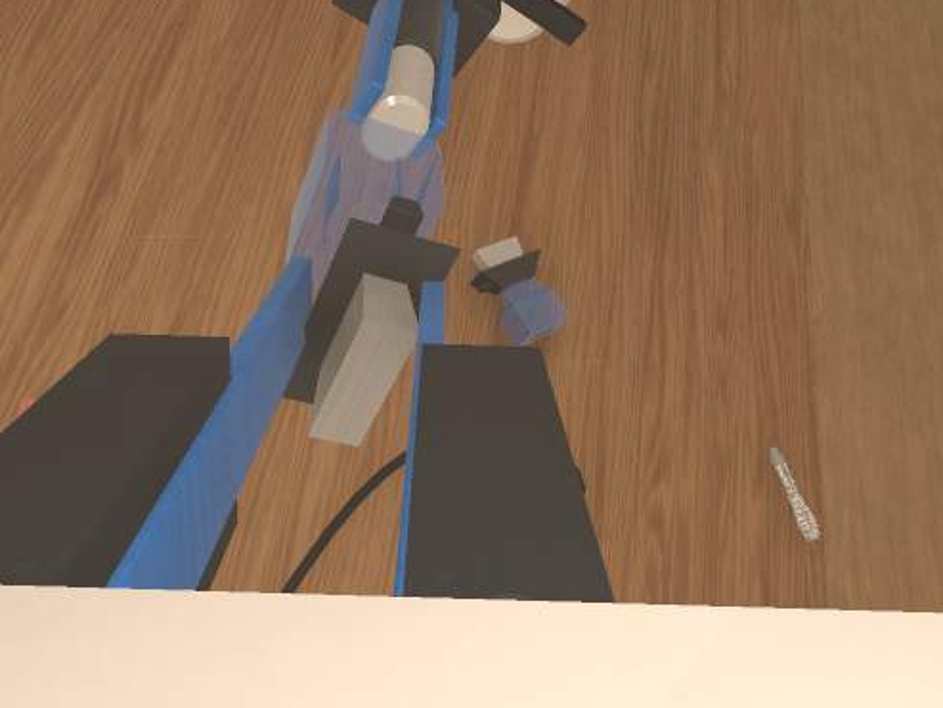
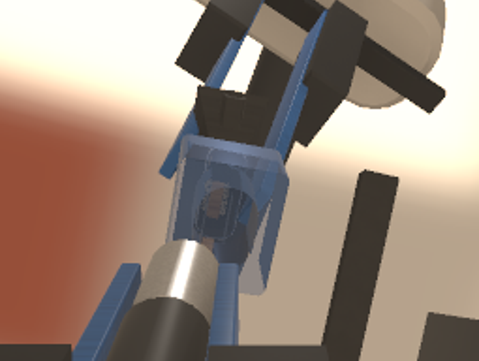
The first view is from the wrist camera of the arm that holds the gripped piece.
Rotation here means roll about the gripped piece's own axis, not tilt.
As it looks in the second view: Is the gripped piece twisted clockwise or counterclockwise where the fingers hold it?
counterclockwise
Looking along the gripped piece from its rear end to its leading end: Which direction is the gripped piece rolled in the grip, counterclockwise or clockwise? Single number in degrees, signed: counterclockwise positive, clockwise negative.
-21
